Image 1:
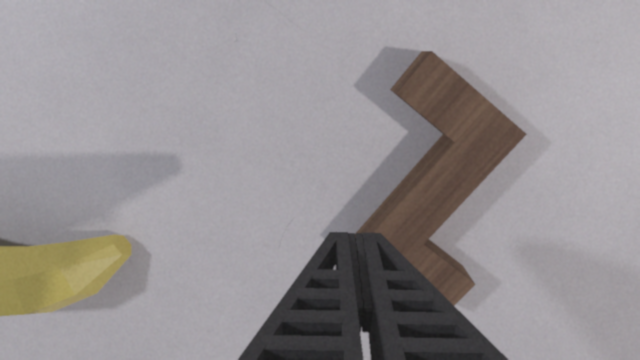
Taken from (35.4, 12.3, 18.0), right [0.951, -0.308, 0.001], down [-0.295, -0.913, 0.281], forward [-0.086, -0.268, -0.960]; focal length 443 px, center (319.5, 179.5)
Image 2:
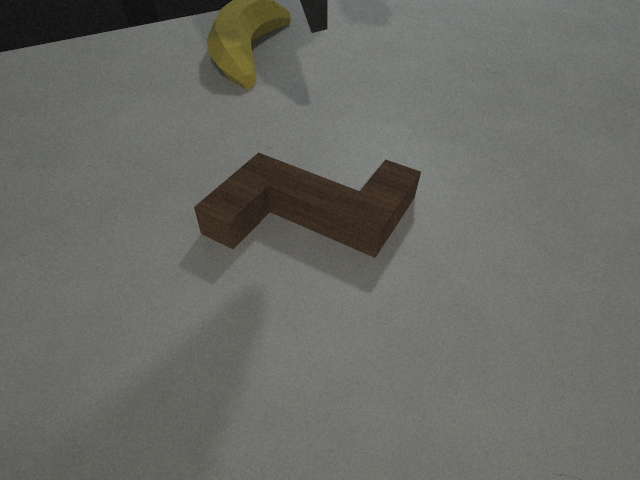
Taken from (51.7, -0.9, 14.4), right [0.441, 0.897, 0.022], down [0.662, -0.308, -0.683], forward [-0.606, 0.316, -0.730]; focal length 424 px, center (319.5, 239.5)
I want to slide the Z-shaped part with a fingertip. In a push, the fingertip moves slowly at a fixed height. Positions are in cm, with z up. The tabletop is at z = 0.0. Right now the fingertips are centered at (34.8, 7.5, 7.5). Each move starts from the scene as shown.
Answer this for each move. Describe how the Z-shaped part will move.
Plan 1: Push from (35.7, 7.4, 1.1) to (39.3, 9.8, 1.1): It slides, and turns clockwise by about 15° (seen from above).
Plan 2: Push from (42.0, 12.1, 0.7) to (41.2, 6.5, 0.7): It slides, and turns clockwise by about 15° (seen from above).
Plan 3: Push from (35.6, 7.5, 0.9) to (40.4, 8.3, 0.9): It slides, and turns clockwise by about 20° (seen from above).
